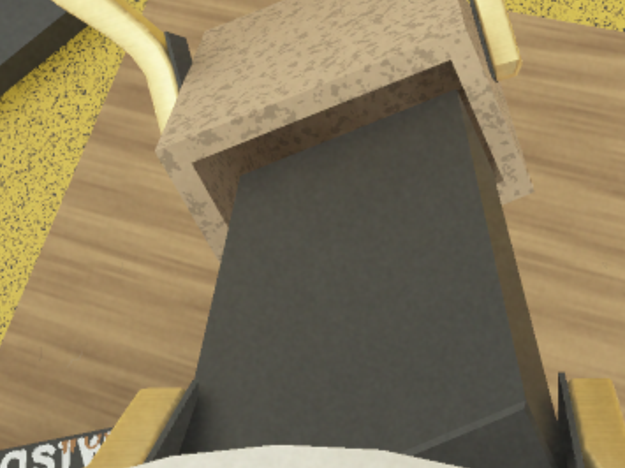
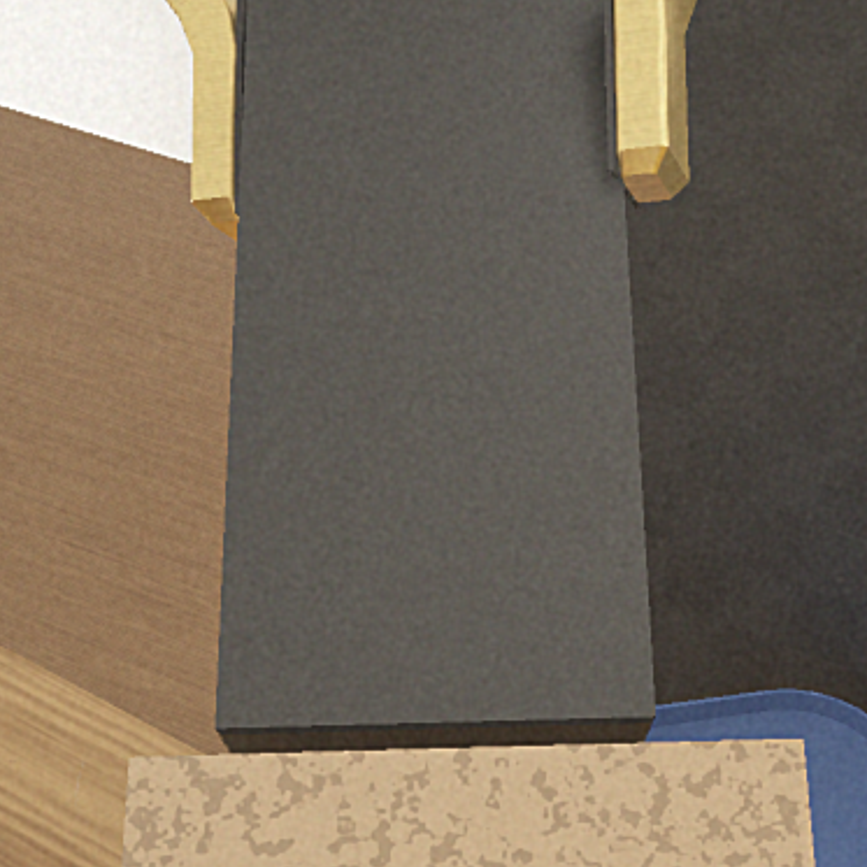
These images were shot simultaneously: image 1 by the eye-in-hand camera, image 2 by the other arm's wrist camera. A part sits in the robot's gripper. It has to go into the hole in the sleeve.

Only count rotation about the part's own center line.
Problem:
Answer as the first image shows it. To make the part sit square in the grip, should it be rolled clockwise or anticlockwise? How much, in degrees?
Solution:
21.9 degrees clockwise

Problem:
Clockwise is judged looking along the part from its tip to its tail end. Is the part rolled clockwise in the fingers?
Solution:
Yes

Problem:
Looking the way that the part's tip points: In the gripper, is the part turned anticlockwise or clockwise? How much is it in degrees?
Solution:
21.9 degrees anticlockwise

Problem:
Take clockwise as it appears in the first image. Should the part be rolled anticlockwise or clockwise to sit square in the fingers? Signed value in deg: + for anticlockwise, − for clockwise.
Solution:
-21.9

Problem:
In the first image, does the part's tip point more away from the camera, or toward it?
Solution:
Away
